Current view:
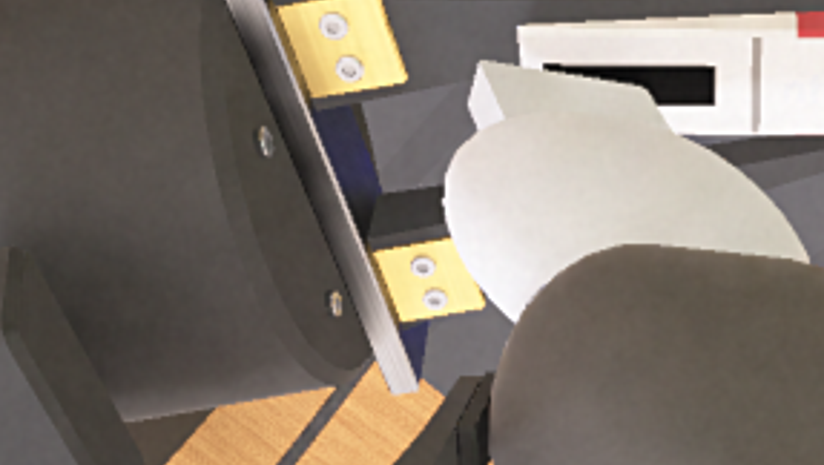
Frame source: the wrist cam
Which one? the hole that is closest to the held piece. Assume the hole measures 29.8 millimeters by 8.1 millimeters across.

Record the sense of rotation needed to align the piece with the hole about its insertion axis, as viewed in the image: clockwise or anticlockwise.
anticlockwise
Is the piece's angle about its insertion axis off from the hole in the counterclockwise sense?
No.
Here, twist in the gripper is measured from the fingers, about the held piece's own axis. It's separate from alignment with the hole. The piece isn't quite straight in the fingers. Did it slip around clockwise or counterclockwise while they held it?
It slipped around clockwise, 20 degrees.
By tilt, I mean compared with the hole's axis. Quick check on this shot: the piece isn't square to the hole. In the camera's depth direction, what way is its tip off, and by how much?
Away from the camera, 5°
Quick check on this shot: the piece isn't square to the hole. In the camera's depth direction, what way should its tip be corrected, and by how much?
Toward the camera, 5°
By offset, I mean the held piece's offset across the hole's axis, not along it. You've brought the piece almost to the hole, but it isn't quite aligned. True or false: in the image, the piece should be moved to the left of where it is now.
False
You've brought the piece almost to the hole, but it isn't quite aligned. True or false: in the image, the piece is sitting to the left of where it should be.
True
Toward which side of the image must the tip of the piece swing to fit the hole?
Right
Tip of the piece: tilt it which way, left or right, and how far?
20° to the right
